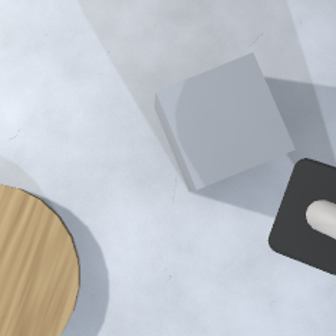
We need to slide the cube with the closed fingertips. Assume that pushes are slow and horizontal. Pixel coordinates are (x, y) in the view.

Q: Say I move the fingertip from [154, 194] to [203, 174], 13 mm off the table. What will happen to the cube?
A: It slides, and turns counterclockwise by about 30° (seen from above).
